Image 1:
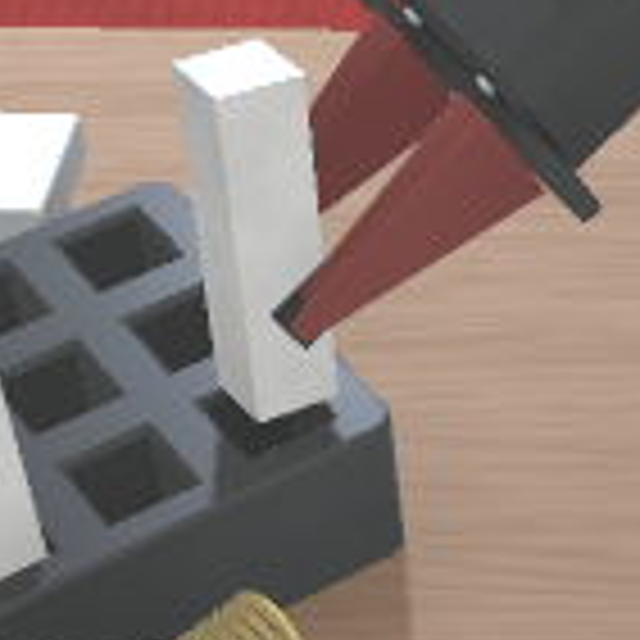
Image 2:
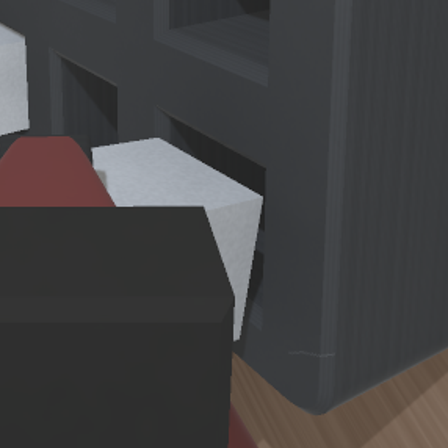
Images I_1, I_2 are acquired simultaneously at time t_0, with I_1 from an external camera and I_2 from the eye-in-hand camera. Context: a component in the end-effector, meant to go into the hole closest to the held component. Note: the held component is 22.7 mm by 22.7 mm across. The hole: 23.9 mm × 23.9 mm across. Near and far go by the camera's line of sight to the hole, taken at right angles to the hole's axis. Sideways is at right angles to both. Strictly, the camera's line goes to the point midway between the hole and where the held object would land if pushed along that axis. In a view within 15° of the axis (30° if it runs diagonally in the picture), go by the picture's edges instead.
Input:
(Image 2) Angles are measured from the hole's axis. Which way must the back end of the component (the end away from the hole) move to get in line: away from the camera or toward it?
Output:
Away from the camera

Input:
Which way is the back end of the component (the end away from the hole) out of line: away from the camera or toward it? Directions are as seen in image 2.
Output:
Toward it

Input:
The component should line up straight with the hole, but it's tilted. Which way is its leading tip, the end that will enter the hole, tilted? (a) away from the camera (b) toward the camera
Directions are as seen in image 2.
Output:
a

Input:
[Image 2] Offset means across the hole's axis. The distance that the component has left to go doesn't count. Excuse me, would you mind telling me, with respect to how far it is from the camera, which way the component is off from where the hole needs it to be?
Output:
Too near the camera

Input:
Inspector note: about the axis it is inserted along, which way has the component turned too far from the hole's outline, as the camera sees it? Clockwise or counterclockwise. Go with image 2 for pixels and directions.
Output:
clockwise

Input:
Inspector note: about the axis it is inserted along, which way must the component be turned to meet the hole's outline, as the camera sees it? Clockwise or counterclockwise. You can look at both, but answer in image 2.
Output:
counterclockwise

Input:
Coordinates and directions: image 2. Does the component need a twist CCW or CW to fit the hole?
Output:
It needs a 2° twist CCW.

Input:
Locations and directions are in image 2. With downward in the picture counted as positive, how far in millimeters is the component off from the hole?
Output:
+3 mm

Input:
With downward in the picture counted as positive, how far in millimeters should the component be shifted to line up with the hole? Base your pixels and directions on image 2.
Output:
-3 mm

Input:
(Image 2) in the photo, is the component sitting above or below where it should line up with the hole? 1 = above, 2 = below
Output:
2

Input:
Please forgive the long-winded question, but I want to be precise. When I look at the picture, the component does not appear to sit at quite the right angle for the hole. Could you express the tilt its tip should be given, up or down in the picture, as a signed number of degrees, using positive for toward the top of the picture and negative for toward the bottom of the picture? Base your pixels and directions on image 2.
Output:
+3°

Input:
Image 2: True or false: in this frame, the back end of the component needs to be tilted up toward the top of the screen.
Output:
False
